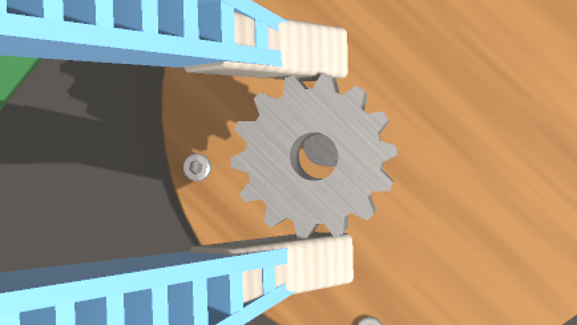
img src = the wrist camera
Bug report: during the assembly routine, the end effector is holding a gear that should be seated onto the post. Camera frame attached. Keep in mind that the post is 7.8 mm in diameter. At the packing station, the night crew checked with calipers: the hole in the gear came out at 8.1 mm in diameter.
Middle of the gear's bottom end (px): [321, 156]
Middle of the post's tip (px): [321, 145]
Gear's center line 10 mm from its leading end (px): [315, 156]
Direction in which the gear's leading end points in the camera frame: [-0.04, -0.04, 1.00]
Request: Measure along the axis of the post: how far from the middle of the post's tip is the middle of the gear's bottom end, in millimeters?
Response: Can't tell exactly from nearly end-on: about 2 to 20 mm. A look from the side would help.
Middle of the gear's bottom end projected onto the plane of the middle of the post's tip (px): [331, 157]
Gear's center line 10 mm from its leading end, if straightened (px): [307, 154]
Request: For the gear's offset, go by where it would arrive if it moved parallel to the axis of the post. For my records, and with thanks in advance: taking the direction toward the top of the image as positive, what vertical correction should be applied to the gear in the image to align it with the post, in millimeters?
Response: +2.4 mm
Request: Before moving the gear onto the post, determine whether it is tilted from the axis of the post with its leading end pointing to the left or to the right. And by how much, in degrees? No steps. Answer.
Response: 8° left
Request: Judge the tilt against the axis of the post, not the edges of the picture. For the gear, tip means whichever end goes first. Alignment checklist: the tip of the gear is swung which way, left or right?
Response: left
